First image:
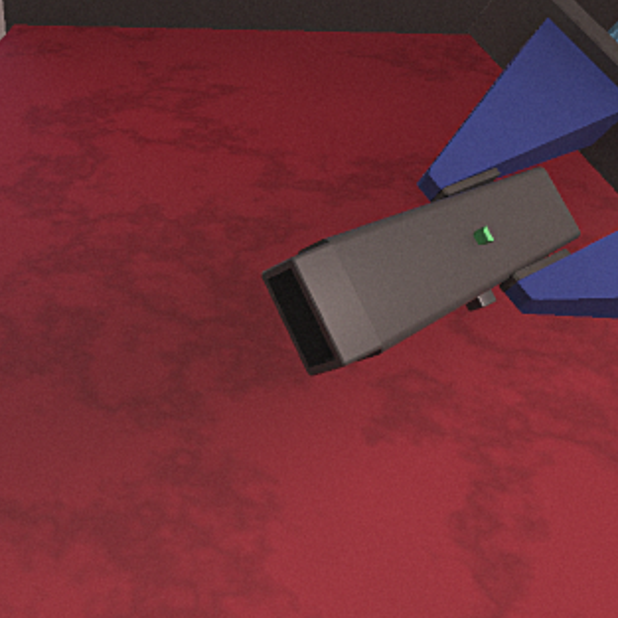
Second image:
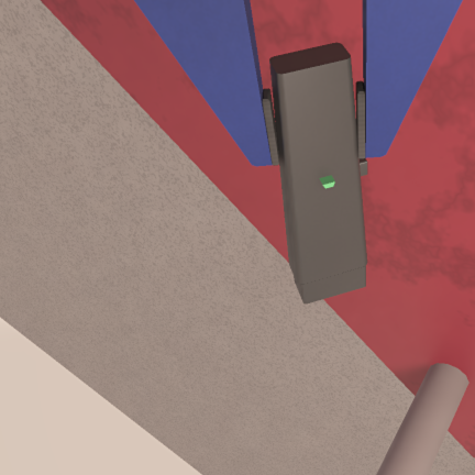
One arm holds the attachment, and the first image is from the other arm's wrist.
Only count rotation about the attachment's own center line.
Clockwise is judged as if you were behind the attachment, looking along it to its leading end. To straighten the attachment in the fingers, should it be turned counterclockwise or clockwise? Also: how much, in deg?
Clockwise, 16°

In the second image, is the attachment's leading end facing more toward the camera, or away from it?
Away
